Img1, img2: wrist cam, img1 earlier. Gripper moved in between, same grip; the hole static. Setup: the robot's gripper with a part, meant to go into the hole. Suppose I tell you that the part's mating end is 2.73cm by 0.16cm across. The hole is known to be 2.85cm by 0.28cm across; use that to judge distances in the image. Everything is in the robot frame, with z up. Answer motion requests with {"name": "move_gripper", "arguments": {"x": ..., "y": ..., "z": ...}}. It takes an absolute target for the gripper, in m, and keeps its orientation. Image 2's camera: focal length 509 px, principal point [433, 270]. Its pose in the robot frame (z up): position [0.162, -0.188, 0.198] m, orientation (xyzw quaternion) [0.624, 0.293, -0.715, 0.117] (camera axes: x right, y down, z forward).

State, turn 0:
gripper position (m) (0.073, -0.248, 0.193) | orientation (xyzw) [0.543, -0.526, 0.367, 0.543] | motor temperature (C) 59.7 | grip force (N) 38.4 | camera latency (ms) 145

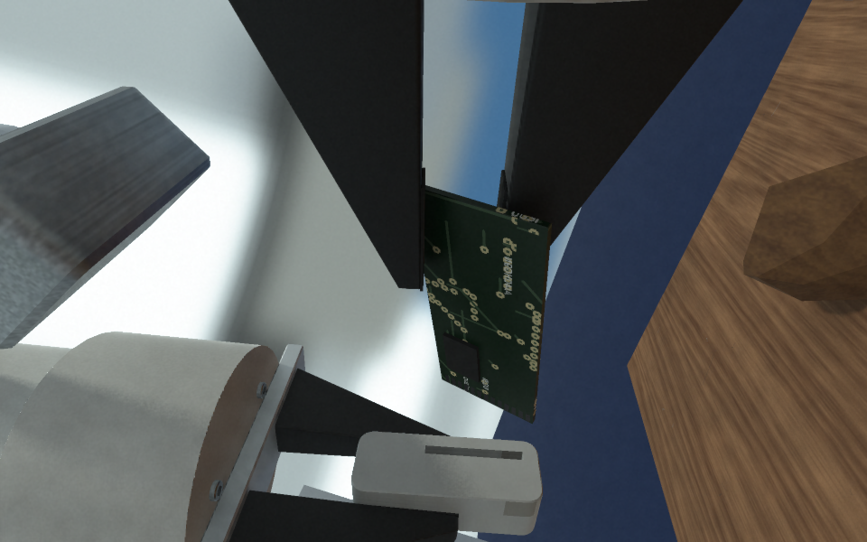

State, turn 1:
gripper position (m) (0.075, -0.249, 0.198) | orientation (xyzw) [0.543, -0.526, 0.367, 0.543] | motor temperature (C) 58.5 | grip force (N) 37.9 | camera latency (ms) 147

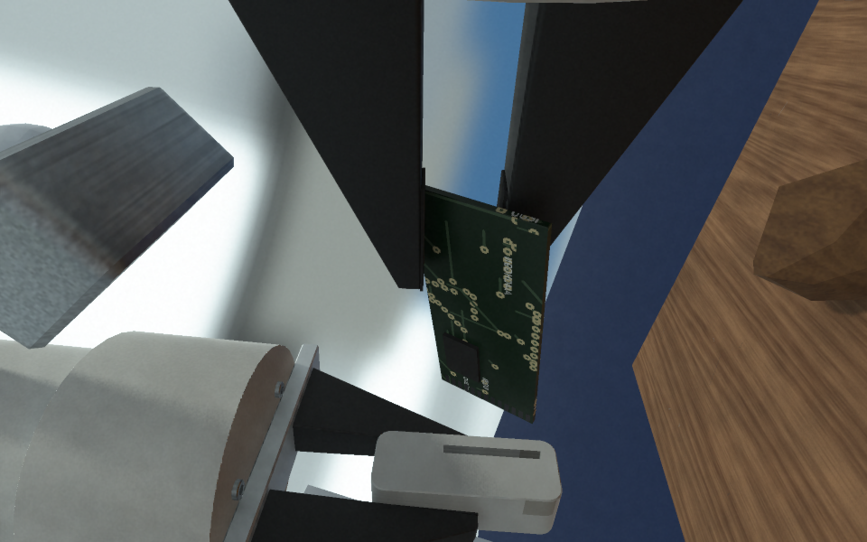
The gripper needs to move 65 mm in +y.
{"name": "move_gripper", "arguments": {"x": 0.075, "y": -0.184, "z": 0.198}}

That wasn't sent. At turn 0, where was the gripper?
(0.073, -0.248, 0.193)

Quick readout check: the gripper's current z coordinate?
0.198 m
